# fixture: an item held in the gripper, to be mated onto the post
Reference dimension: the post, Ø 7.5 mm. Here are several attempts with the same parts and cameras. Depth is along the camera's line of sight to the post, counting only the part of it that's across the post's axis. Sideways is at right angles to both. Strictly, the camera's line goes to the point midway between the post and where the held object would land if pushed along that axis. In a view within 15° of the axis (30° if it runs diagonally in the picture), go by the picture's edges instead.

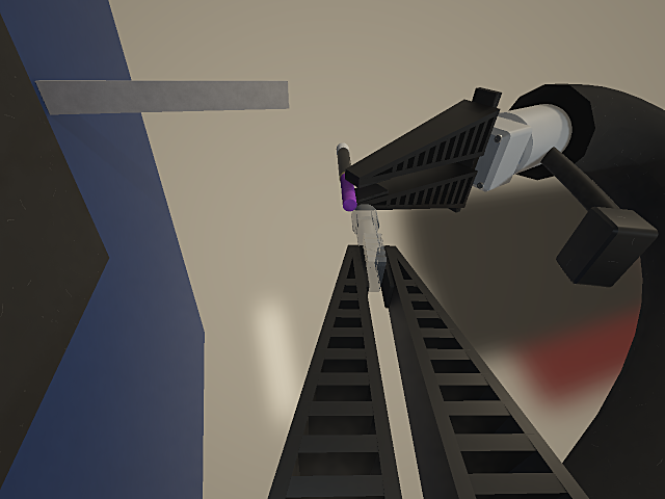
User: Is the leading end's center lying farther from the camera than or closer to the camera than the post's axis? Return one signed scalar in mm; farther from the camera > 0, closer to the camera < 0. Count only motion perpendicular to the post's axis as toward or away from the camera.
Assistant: 3.7
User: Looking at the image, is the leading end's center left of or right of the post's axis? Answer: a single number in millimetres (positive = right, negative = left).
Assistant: 6.5
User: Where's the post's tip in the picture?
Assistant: x=349, y=205
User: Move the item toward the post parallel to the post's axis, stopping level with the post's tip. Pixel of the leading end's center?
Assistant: x=363, y=209
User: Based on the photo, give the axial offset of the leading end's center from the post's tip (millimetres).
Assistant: 5.0

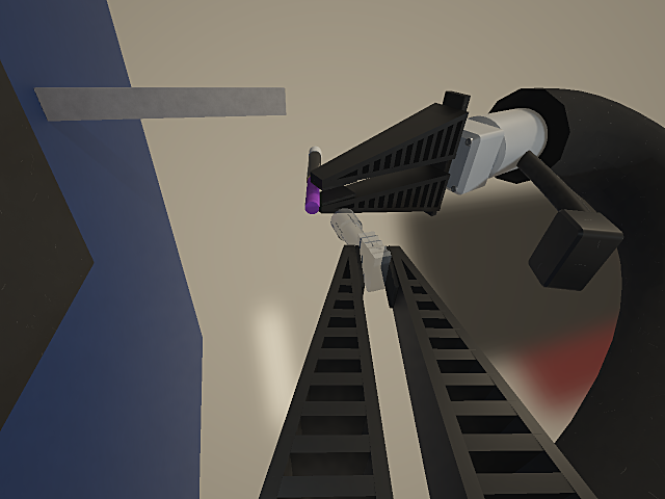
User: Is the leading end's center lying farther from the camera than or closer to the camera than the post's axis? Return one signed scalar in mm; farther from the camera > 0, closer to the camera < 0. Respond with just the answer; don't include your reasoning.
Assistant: 4.4
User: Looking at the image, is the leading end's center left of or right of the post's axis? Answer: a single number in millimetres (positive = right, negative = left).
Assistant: 15.7
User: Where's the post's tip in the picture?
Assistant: x=311, y=208
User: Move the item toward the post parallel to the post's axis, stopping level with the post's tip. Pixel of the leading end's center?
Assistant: x=342, y=214
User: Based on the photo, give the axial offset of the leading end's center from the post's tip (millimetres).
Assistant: 4.4

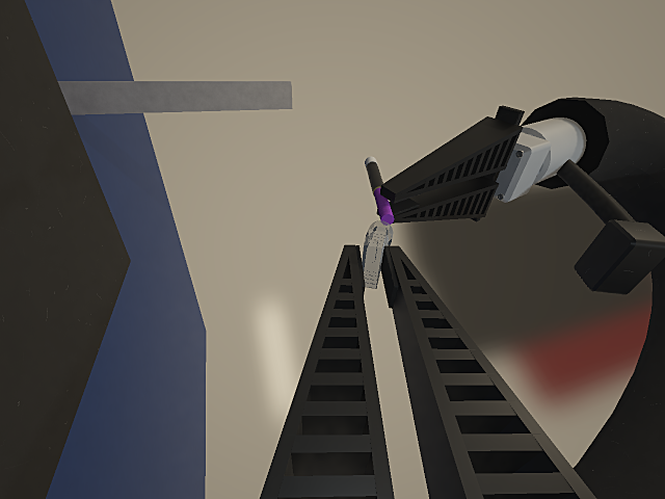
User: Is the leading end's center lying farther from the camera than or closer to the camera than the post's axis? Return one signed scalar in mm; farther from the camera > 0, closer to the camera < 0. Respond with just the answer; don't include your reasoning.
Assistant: -2.1
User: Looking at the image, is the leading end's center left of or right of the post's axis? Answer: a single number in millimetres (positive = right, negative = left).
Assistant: -5.3
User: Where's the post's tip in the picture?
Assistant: x=387, y=219
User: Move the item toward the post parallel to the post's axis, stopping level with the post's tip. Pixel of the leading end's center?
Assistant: x=377, y=219
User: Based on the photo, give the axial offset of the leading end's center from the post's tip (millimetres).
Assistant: 12.2

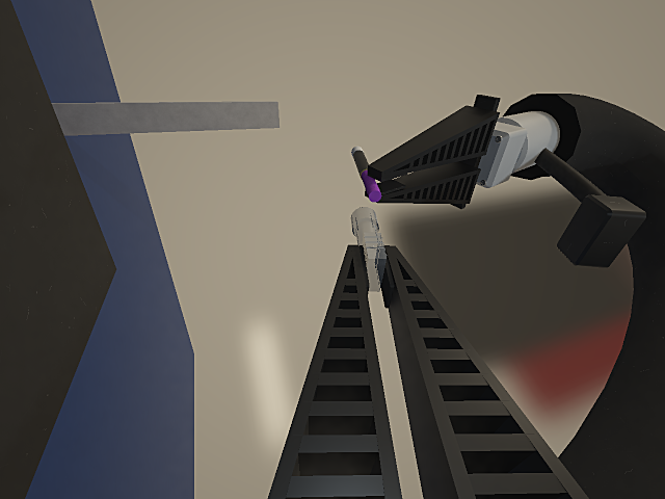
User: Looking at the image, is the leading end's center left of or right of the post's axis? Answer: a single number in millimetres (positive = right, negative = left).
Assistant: -9.7
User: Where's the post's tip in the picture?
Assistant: x=375, y=196
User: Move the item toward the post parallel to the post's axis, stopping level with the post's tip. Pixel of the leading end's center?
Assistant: x=357, y=198
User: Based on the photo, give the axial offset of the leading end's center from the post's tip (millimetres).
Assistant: 21.9

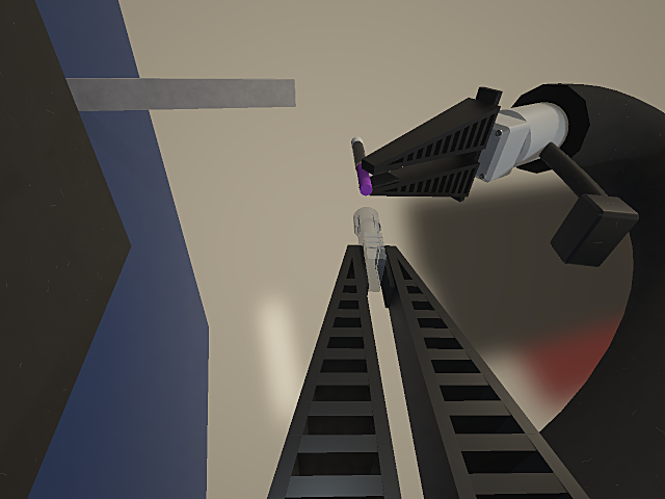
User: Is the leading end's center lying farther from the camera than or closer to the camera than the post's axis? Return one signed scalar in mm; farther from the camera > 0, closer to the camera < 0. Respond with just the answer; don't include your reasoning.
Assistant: -0.8
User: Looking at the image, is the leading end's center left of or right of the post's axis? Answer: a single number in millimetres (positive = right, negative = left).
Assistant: -2.8
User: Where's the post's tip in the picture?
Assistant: x=366, y=190
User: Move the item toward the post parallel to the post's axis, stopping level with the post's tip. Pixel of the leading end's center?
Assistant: x=361, y=189
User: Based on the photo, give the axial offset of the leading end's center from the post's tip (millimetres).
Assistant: 29.9
